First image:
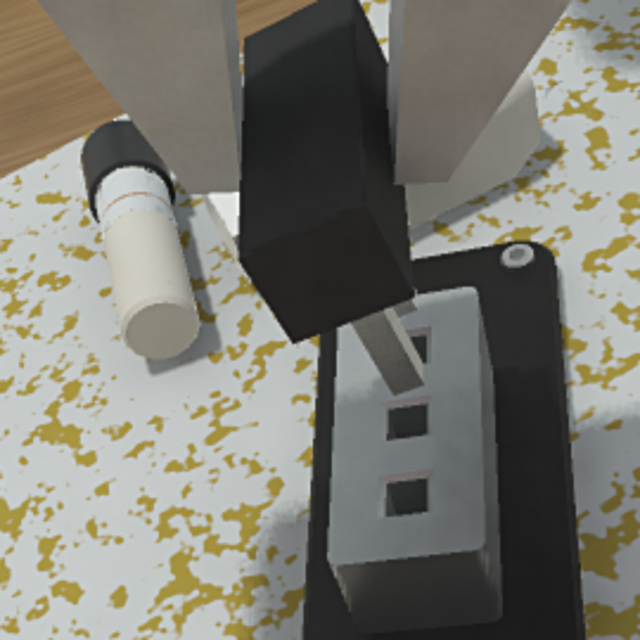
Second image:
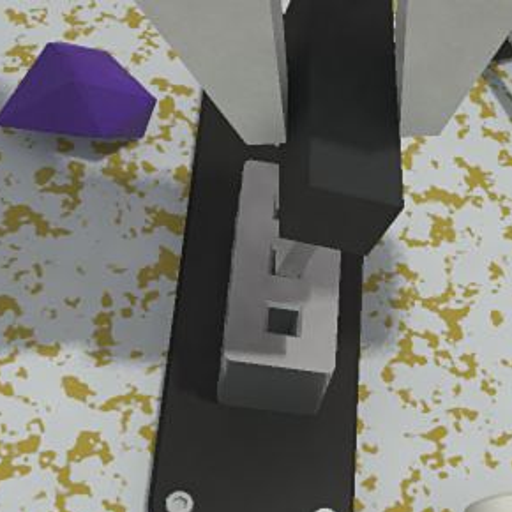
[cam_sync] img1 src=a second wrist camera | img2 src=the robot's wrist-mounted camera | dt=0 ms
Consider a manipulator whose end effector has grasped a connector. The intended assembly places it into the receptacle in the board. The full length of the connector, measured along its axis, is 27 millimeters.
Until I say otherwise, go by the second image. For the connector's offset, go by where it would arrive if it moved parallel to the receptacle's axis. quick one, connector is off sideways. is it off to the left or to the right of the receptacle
to the left
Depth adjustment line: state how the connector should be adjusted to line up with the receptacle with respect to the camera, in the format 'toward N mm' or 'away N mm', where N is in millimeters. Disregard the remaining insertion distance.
away 2 mm
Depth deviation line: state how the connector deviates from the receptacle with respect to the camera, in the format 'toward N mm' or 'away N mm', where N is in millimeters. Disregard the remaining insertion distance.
toward 2 mm
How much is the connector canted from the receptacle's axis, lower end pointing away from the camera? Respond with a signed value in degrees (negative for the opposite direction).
0
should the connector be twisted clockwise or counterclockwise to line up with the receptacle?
clockwise
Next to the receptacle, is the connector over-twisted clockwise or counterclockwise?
counterclockwise
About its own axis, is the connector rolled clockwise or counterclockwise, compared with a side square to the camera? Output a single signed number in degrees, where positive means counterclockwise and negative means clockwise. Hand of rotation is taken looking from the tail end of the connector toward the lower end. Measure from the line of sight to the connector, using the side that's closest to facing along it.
24
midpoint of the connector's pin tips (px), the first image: (401, 305)
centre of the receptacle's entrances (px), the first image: (406, 418)
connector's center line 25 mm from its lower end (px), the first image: (307, 130)
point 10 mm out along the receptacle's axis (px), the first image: (390, 364)
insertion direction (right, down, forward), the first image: [0.28, 0.50, 0.82]
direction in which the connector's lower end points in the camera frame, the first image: [0.46, 0.50, 0.73]
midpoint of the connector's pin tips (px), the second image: (285, 201)
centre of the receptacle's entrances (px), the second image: (287, 261)
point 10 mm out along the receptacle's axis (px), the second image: (296, 226)
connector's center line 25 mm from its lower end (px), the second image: (347, 91)
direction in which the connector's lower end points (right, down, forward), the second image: [-0.35, 0.32, 0.88]
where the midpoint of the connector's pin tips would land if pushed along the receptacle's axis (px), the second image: (271, 266)
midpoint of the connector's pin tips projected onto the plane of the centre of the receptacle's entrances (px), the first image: (428, 406)
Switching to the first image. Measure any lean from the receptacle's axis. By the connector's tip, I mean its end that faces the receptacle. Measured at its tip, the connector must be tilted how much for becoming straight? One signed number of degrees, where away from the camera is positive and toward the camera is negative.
+4°
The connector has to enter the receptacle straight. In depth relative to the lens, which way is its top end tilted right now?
Away from the lens
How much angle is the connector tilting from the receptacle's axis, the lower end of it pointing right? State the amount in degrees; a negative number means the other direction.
10
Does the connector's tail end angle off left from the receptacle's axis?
yes
